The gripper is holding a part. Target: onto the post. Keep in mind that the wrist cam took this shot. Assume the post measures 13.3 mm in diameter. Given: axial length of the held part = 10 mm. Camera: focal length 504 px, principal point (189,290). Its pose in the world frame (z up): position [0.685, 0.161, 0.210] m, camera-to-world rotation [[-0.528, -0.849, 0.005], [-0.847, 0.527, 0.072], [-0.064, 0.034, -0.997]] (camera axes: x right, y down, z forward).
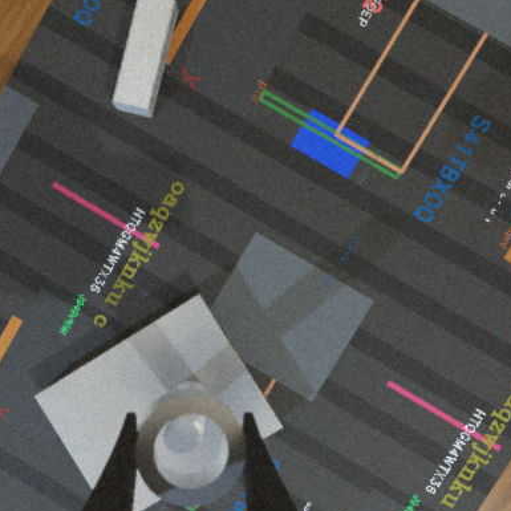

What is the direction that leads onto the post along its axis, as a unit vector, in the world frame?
[0.00, 0.00, -1.00]

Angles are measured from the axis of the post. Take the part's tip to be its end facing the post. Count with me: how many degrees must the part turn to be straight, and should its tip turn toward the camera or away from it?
4 degrees, toward the camera.

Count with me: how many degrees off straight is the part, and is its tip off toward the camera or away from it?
4 degrees, away from the camera.

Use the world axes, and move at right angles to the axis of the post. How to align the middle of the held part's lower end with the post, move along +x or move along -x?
-x

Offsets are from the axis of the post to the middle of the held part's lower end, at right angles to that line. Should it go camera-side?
No.

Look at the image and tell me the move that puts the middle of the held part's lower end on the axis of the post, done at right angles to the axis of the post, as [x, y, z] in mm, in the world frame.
[-4.2, 7.2, 0.0]

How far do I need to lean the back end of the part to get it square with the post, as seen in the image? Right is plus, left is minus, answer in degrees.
-7°

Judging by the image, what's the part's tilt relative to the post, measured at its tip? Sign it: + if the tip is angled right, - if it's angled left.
-7°

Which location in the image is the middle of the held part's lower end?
(188,439)

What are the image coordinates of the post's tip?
(181,436)

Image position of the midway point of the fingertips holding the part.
(189,431)

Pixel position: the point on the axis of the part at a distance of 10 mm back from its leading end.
(191,451)

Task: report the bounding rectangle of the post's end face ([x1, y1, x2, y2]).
[163, 418, 198, 453]

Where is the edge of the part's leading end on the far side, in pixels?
(177,489)

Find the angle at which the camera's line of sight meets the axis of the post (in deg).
19°

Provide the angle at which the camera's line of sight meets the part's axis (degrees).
17°

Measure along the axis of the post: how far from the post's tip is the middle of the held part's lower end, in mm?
24.7 mm

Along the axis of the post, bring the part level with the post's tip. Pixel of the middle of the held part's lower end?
(193,413)

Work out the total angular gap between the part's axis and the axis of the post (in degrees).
8°
